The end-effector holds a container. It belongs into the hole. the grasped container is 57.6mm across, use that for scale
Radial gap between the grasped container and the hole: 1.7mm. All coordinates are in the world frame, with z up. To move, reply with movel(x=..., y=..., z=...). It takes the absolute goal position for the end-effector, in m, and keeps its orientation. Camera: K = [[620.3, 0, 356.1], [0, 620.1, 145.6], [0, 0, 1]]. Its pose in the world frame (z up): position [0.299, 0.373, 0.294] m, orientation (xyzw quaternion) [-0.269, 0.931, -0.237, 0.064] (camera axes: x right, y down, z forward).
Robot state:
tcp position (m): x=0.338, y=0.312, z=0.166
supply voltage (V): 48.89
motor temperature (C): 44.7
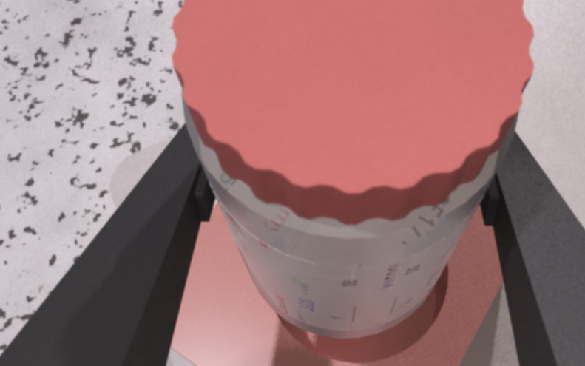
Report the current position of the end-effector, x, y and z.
x=0.338, y=0.312, z=0.166
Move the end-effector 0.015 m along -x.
movel(x=0.323, y=0.312, z=0.166)
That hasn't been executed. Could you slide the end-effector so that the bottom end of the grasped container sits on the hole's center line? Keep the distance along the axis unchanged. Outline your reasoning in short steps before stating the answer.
Now at x=0.338, y=0.312, z=0.166
Move by x=-0.003, y=-0.003, z=0.000
x: 0.338 - 0.003 = 0.335
y: 0.312 - 0.003 = 0.309
z: 0.166 + 0.000 = 0.166
Answer: movel(x=0.335, y=0.309, z=0.166)
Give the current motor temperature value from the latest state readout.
44.7 C
